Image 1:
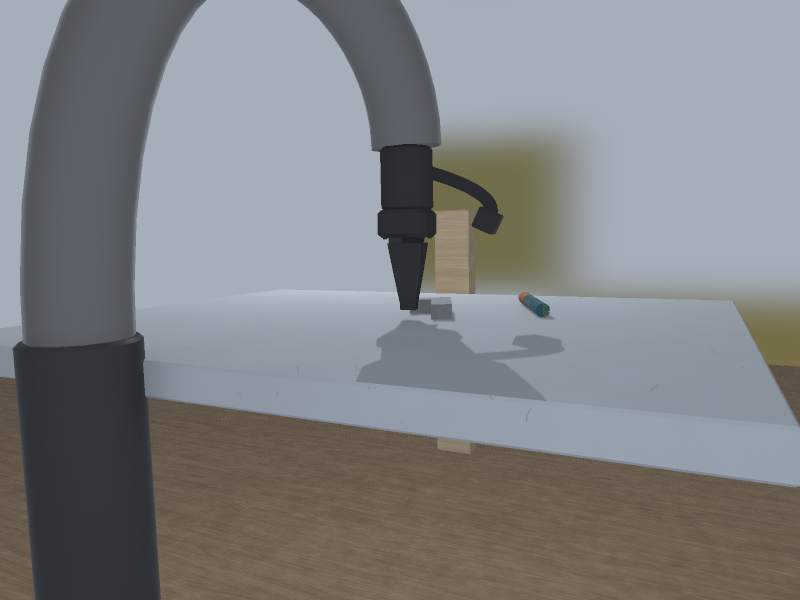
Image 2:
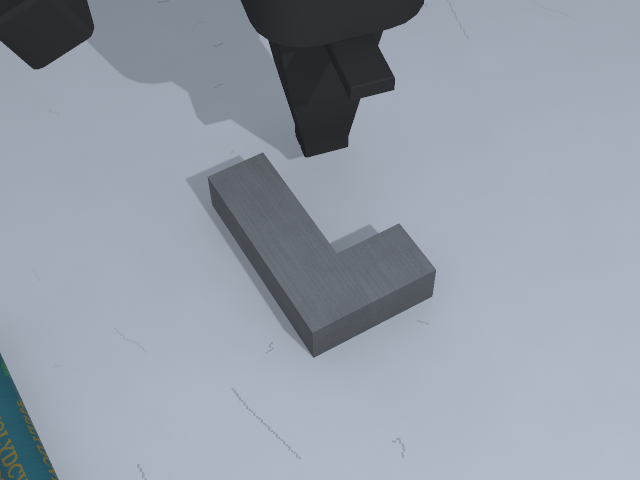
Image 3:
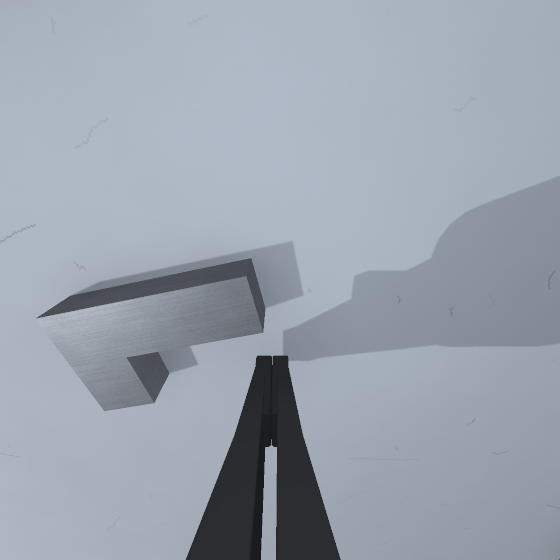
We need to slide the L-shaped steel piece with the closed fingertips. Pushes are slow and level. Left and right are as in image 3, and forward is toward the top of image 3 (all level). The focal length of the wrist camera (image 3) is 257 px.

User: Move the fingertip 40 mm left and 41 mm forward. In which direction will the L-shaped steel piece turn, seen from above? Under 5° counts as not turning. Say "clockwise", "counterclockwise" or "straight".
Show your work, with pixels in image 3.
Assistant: The push goes from (272, 370) to (162, 287).
In image 3, it goes mostly left.
The center of mass is at (151, 328). Projected to the push's height, it's at (147, 333).
The push's line passes above the center of mass.
Pushing left, above the center of mass, turns it counterclockwise.
Answer: counterclockwise
